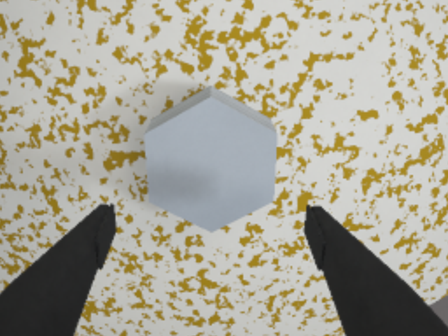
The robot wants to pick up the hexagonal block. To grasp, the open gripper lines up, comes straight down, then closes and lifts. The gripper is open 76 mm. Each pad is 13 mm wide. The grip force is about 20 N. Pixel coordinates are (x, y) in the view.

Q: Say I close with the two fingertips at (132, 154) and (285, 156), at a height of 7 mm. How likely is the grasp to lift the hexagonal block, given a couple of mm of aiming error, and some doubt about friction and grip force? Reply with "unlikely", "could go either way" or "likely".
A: likely
